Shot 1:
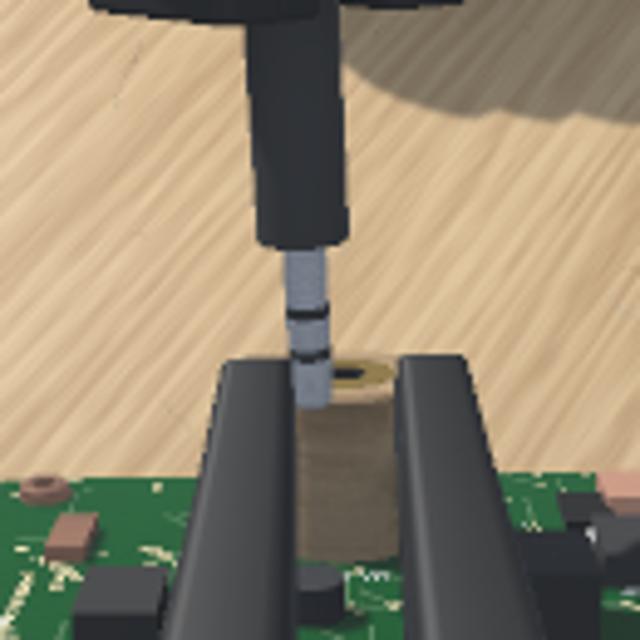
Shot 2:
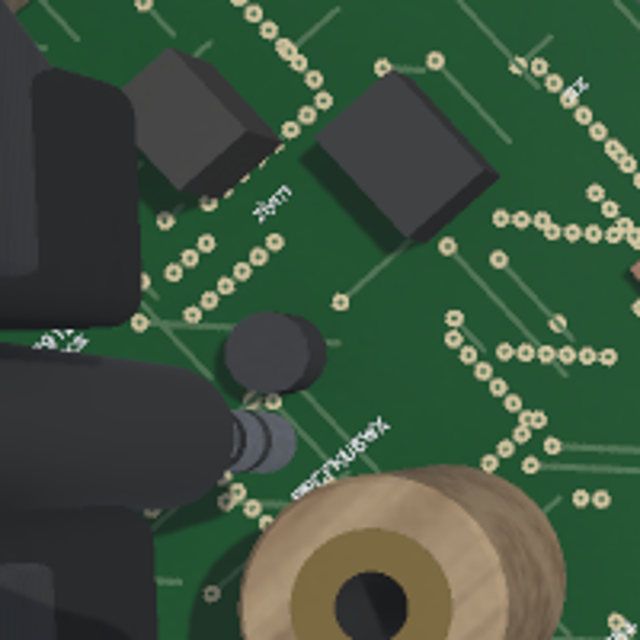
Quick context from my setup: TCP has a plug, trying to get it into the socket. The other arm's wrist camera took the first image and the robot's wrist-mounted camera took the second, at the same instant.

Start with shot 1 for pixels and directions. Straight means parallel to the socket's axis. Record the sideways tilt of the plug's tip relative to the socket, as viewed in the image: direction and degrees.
Right, 2°
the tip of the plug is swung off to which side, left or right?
right
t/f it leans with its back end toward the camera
true
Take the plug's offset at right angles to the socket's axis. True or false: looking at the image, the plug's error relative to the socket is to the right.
False
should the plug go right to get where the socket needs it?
yes
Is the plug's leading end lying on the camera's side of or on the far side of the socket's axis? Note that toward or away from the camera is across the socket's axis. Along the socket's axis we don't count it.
Camera's side
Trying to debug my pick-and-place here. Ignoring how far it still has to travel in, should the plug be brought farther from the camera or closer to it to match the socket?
Farther
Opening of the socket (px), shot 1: (342, 373)
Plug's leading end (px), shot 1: (312, 404)
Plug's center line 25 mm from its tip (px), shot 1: (295, 98)
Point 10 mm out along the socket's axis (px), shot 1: (340, 263)
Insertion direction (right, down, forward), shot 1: [0.02, 0.94, 0.33]
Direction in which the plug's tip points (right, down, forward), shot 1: [0.05, 0.93, 0.37]
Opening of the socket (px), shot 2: (371, 607)
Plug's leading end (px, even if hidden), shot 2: (269, 442)
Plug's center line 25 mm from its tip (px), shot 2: (52, 431)
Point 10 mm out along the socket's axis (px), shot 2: (309, 629)
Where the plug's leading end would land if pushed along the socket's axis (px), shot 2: (273, 442)
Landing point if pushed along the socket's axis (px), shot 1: (312, 412)
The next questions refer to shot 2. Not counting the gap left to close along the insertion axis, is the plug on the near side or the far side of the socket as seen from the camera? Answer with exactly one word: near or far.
far
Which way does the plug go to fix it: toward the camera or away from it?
Toward the camera, 3.5 mm.
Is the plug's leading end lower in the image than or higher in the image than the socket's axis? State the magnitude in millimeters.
Higher, 10.6 mm
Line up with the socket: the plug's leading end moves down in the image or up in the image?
Down
